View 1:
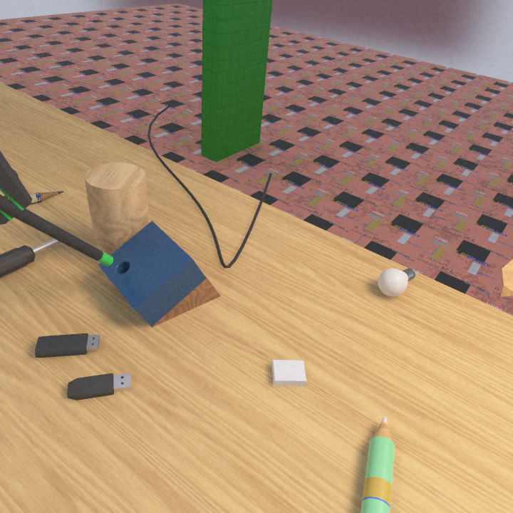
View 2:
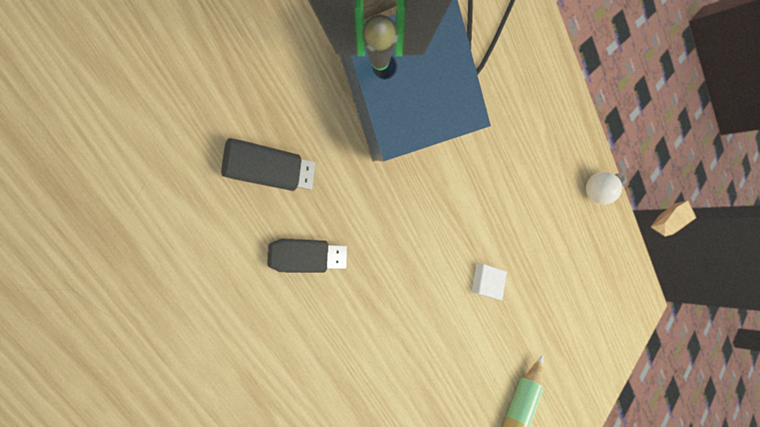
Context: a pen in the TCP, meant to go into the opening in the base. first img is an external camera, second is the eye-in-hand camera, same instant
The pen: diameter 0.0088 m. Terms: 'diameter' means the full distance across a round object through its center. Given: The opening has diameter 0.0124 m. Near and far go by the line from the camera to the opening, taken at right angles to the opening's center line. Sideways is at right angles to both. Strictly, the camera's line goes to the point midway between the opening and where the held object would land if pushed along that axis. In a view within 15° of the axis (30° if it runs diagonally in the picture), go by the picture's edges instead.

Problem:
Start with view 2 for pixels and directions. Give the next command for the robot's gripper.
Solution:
Swing the pen's rear end 11.1° right and 6.8° up in the image, pivoting on its leading end. Shift the pen 4.8 mm right. Then push it straight in.
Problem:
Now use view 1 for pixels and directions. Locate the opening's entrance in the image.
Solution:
(122, 267)
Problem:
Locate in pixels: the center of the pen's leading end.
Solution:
(109, 261)
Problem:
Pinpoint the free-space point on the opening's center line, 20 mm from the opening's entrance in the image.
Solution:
(110, 254)
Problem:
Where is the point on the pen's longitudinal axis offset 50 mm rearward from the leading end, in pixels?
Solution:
(64, 237)
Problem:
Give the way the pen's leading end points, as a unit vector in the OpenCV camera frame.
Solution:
[0.40, 0.37, 0.84]
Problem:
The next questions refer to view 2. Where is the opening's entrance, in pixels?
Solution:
(384, 65)
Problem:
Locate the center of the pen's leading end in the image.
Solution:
(379, 60)
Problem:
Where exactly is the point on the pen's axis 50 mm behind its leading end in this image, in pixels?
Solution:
(379, 53)
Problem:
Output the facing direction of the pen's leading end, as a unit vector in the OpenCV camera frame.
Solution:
[0.00, -0.25, 0.97]
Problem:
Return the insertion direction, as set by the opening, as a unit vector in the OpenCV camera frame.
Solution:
[-0.19, -0.13, 0.97]
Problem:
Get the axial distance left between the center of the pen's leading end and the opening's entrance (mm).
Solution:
12.8 mm
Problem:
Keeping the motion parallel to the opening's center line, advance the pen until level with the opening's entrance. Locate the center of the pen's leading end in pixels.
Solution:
(375, 64)
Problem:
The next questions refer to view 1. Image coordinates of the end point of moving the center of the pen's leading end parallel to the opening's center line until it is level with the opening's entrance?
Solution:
(117, 269)
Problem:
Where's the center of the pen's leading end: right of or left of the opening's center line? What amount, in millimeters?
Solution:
left, 4.4 mm
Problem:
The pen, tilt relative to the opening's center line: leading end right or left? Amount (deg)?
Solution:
right, 12.8°
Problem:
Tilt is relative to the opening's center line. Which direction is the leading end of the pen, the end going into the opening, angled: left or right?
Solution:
right
